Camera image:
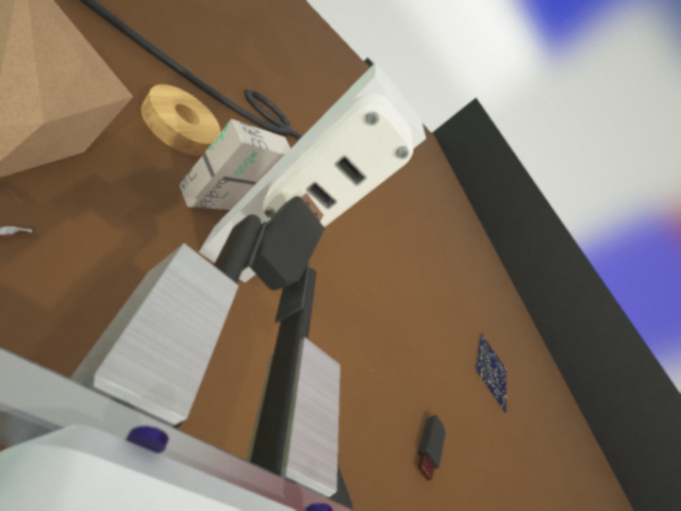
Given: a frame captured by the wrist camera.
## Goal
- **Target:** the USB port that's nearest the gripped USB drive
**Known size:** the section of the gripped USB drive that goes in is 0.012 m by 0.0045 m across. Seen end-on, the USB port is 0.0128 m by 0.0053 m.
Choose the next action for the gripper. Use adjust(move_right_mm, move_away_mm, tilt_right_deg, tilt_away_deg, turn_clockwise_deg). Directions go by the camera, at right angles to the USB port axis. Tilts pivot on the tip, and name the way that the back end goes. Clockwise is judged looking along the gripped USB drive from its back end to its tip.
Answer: adjust(3.0, 0.6, 8, 9, -6)
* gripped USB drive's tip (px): (311, 206)
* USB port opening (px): (321, 195)
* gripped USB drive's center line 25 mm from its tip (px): (294, 232)
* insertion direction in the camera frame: [0.07, -0.65, 0.75]
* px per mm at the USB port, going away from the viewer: 1.9
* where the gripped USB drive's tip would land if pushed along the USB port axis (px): (315, 192)
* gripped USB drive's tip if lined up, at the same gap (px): (318, 209)
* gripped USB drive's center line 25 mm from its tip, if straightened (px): (300, 244)
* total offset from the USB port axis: 3.1 mm
